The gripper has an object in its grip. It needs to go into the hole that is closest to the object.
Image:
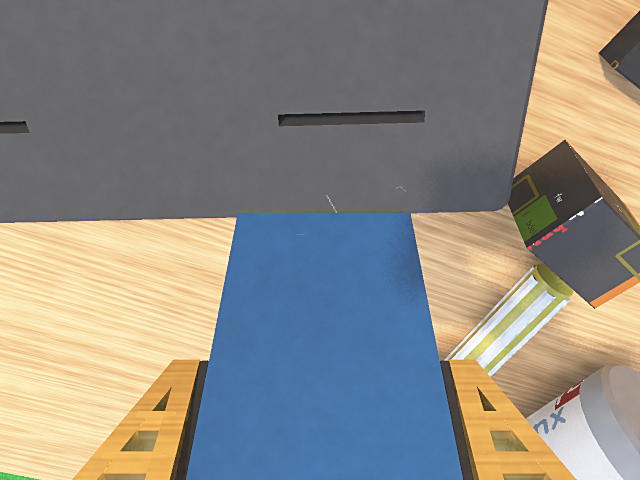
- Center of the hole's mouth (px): (351, 118)
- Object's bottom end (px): (324, 217)
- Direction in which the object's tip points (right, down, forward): [0.00, -0.61, 0.79]
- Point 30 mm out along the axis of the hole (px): (356, 188)
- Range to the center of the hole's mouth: 14.5 cm
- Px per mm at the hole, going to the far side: 3.8
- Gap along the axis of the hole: 34 mm
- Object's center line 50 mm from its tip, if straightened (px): (323, 439)
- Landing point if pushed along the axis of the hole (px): (324, 135)

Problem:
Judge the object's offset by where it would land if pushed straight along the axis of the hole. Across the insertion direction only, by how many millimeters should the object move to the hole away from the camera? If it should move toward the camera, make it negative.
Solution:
-4 mm

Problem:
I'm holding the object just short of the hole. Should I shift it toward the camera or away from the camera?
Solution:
I should shift it toward the camera.

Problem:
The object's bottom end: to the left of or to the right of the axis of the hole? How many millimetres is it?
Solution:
Left, 7 mm

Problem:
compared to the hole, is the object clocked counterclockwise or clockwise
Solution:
clockwise

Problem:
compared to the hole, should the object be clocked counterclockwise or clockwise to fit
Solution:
counterclockwise
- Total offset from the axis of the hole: 8 mm
